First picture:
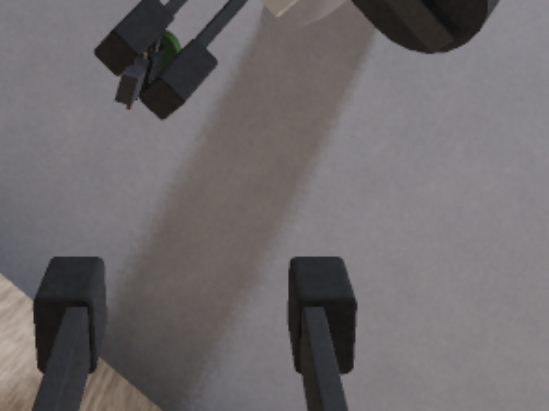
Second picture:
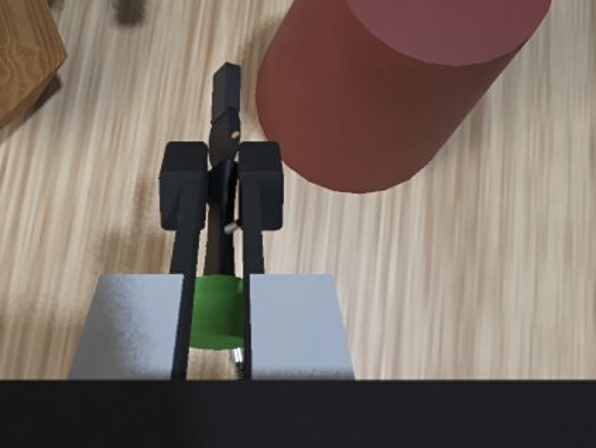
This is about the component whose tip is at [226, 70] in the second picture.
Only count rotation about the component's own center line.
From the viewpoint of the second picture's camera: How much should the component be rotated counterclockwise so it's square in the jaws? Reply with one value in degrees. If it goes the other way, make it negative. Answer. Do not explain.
28
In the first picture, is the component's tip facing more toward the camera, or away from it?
toward
